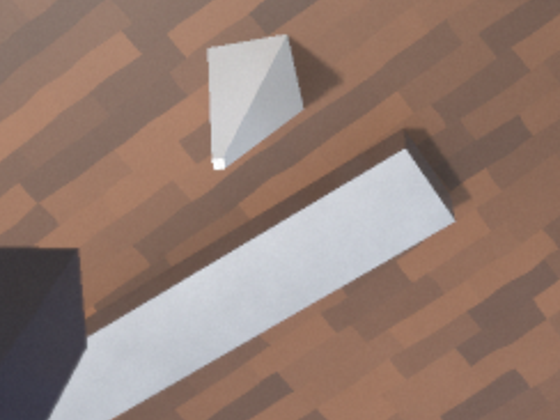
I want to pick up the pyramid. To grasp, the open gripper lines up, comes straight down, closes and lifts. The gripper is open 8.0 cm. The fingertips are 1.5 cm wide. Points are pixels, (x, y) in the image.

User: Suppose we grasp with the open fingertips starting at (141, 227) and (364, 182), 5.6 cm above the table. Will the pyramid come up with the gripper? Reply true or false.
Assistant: false
